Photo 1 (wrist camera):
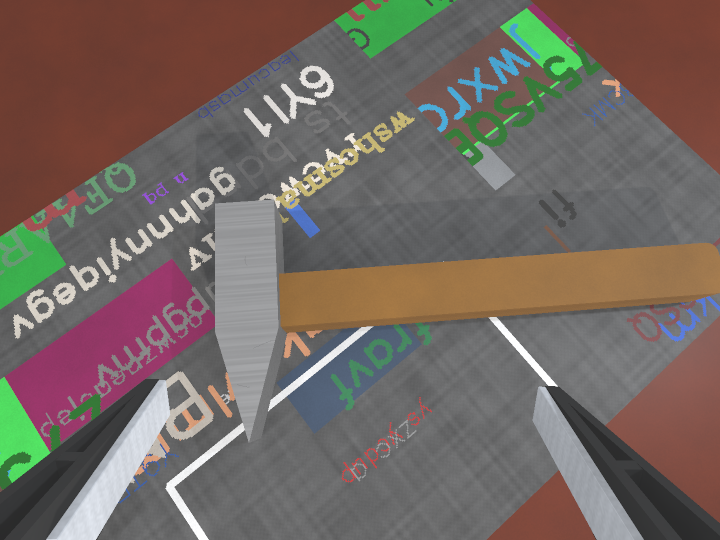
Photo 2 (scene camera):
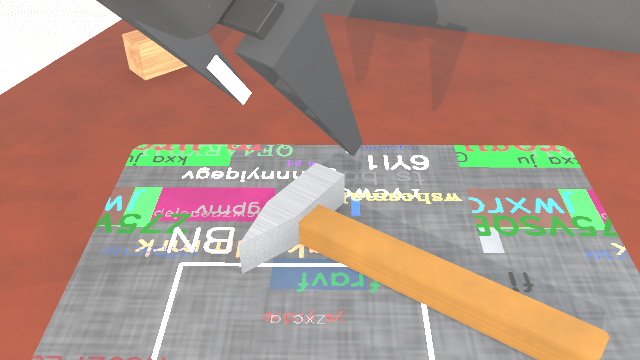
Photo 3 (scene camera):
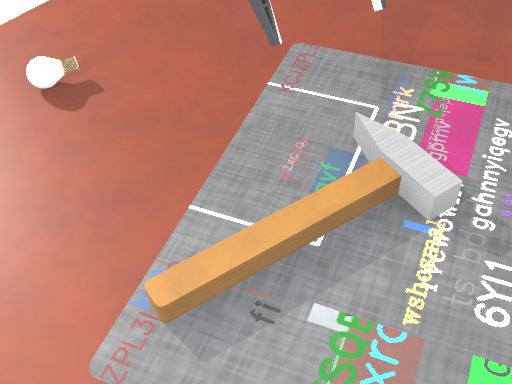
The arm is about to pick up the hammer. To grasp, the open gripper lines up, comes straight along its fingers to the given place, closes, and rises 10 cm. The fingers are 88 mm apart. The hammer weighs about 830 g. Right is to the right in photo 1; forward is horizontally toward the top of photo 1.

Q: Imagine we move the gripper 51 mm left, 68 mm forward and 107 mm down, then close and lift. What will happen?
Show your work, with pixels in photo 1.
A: Open fingertips: (157, 255) and (337, 259)
Their height above the table: 44 mm
Way in: clear.
Between the pads: nothing. They close 12 mm short of it.
Answer: The fingers miss it, and close on air.
